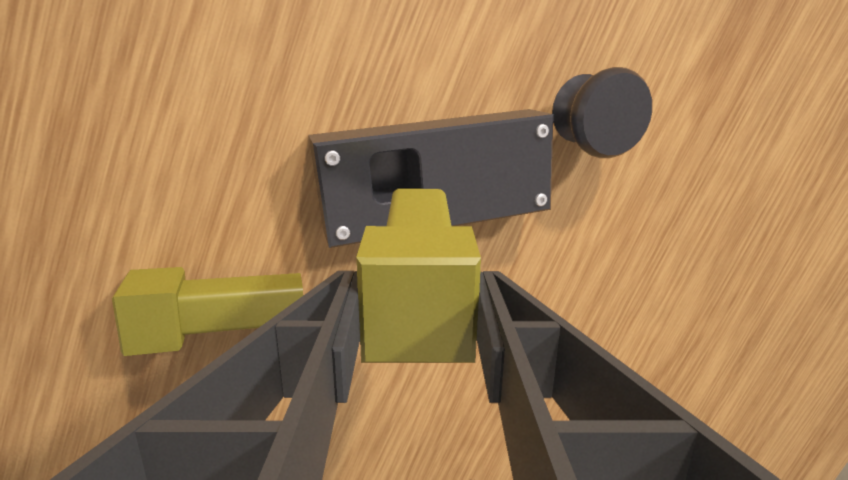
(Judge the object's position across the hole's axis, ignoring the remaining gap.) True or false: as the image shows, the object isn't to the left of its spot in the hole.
False

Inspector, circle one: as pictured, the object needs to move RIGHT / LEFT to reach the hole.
Right

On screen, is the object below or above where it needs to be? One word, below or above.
below

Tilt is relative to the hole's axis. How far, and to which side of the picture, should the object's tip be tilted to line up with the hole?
16° to the left

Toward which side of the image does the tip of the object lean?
Right

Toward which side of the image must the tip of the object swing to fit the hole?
Left

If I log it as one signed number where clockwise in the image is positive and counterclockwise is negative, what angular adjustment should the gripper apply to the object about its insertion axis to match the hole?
-5°

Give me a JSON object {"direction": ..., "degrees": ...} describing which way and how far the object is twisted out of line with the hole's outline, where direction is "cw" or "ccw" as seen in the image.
{"direction": "cw", "degrees": 5}
